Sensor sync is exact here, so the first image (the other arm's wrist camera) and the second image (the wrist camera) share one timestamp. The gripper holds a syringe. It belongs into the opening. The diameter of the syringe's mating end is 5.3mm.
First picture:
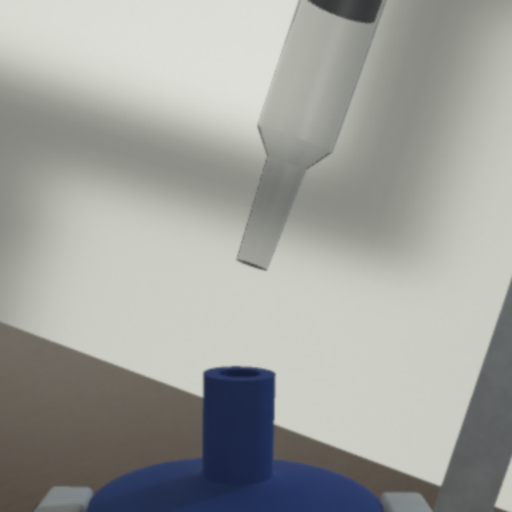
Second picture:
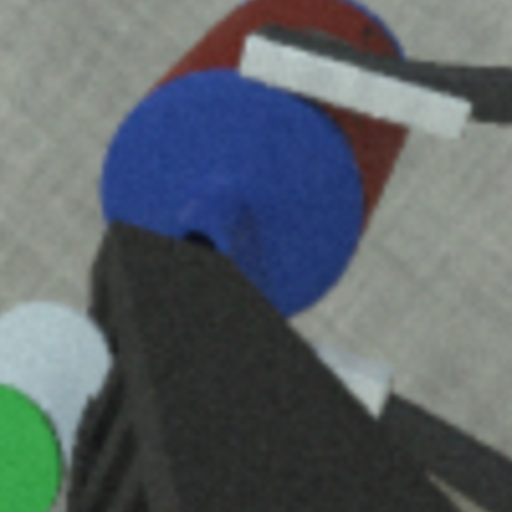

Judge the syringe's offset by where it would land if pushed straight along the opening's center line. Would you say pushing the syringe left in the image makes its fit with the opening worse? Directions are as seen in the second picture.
No

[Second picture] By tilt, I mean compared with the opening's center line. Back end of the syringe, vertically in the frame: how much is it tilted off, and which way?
17°, up

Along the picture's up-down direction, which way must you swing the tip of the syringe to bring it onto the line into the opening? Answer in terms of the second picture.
Upward

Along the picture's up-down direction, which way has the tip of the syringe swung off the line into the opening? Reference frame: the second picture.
Downward

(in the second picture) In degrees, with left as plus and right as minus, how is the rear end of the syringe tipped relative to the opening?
-6°
